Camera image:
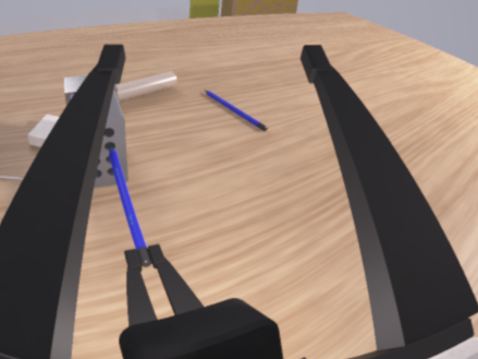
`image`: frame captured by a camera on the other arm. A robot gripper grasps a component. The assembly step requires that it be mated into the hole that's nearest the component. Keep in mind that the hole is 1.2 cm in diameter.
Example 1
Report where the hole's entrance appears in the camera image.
x=109, y=146

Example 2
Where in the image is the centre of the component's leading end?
x=110, y=146

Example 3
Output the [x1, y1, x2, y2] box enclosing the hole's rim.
[104, 141, 115, 151]

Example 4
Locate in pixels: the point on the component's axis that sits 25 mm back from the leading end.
x=114, y=161

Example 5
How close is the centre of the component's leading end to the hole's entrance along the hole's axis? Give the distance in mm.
1 mm

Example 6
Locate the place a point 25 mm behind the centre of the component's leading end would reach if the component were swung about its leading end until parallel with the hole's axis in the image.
x=114, y=161

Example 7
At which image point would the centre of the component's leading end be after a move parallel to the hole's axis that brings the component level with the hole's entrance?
x=110, y=145

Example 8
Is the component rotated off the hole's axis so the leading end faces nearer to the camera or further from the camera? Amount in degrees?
0°

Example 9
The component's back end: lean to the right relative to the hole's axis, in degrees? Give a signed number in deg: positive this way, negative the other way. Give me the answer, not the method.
0

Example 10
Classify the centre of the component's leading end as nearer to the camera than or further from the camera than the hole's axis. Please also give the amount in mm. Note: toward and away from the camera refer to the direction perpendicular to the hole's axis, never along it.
1 mm nearer
